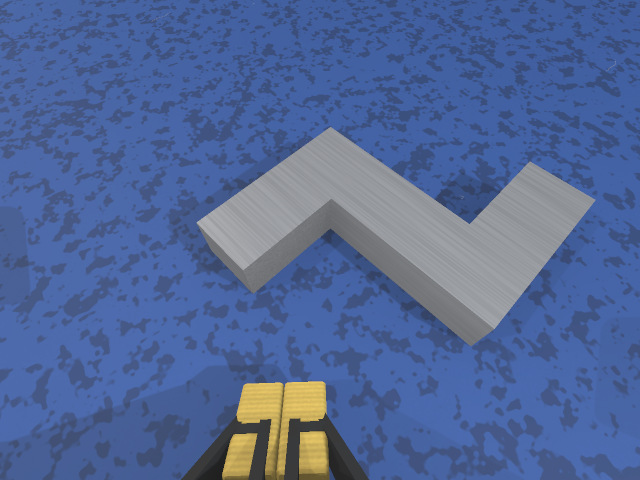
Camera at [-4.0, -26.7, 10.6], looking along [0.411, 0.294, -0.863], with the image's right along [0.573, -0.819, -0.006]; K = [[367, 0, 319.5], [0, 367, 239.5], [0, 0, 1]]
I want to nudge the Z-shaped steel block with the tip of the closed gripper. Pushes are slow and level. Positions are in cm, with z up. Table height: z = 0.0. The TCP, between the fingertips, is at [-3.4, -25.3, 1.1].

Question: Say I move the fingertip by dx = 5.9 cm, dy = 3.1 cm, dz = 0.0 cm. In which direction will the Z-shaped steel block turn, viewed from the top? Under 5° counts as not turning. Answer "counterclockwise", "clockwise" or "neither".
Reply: clockwise

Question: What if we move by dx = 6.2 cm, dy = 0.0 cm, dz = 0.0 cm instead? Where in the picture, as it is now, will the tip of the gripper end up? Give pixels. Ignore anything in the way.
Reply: [406, 218]
